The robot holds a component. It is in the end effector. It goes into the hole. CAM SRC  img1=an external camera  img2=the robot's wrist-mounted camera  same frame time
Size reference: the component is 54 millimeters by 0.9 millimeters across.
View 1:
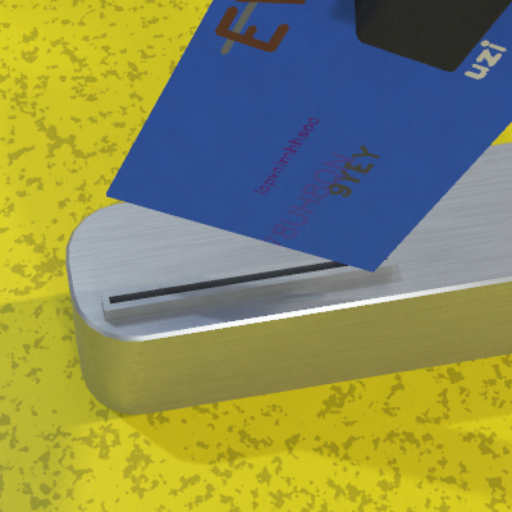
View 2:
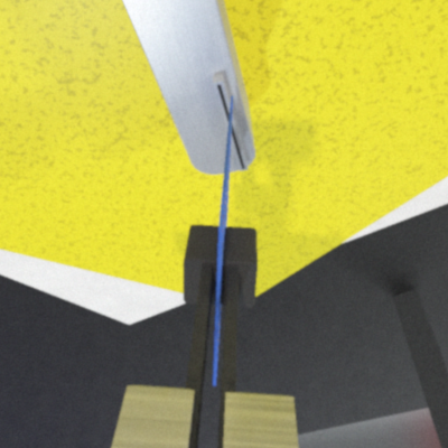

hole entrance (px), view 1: (248, 278)
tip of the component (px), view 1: (243, 234)
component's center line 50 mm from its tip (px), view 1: (377, 51)
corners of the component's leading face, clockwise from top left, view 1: (113, 195), (366, 267), (366, 271), (112, 199)
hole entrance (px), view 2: (232, 130)
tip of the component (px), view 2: (229, 155)
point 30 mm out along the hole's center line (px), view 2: (237, 185)
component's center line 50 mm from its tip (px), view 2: (223, 227)
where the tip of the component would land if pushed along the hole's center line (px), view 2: (227, 133)
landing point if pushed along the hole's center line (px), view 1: (239, 268)
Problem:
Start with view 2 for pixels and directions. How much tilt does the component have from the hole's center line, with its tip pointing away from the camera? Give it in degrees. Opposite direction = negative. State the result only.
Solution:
+21
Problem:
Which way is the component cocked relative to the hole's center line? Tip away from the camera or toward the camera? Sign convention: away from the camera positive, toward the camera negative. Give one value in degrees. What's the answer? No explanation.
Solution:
+21
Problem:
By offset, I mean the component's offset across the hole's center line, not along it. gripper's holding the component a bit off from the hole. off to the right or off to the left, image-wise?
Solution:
to the left
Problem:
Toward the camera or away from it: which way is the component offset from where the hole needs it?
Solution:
Away
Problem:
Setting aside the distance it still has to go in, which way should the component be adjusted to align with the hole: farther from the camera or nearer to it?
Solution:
Nearer
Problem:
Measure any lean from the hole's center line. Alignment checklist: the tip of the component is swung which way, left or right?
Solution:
right
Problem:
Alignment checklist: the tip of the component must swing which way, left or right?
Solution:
left
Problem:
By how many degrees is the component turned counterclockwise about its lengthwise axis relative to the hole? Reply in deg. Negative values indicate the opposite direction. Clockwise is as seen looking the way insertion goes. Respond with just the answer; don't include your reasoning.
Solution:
-14
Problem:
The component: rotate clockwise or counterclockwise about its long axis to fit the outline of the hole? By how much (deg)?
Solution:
counterclockwise, 14°
